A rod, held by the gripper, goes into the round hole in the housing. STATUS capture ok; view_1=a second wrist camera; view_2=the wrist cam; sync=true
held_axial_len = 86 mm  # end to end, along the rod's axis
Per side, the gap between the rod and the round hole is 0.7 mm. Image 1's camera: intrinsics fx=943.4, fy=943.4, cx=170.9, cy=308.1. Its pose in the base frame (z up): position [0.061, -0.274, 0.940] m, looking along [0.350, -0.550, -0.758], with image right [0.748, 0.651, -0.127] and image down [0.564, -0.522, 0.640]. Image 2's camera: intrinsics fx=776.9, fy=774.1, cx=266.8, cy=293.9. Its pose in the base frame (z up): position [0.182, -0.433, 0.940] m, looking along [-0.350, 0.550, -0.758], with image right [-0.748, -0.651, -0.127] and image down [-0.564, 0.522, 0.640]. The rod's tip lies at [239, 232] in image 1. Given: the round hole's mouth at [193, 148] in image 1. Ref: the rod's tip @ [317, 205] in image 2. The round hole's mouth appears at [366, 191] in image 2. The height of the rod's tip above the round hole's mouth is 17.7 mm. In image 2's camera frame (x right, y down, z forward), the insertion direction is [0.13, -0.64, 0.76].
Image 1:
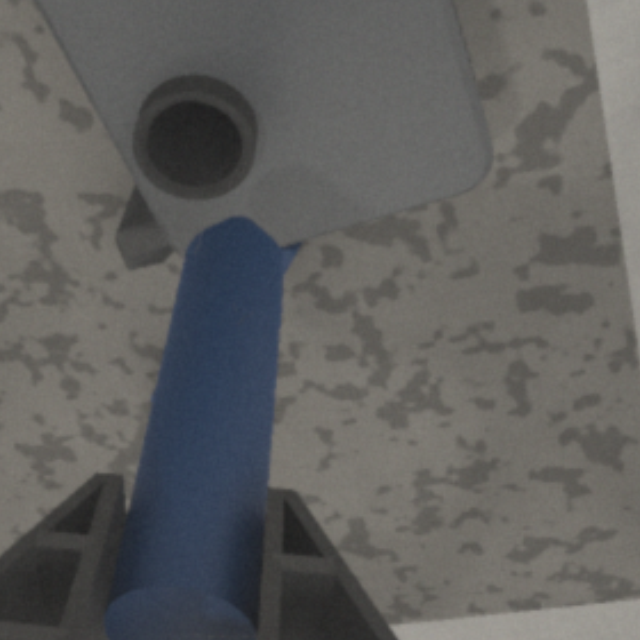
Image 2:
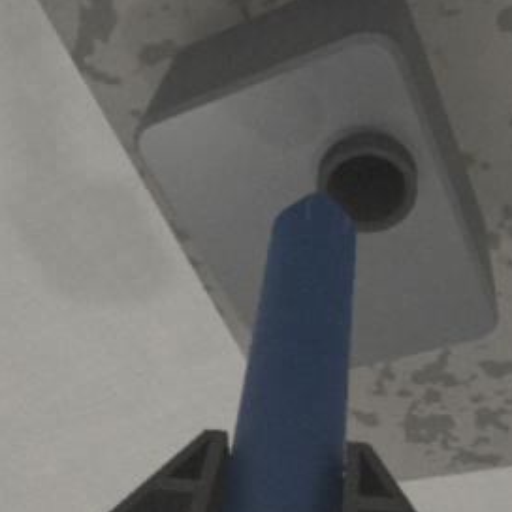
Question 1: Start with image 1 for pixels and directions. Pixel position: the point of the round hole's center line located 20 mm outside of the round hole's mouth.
[181, 204]
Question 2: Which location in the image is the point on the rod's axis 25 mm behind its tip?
[227, 313]
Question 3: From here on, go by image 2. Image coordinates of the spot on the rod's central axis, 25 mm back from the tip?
[308, 279]
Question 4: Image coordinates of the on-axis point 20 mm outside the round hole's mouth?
[363, 239]
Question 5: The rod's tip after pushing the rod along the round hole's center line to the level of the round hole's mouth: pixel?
[323, 164]
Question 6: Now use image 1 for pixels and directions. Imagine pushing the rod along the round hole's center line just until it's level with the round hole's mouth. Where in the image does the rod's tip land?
[245, 181]
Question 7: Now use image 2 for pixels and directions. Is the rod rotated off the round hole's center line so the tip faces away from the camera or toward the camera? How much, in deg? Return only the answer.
Toward, 2.3°
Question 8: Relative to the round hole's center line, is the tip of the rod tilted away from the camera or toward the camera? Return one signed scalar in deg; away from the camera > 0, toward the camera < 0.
-2.3
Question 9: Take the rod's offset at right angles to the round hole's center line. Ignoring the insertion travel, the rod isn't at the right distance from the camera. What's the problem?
It's too close to the camera.
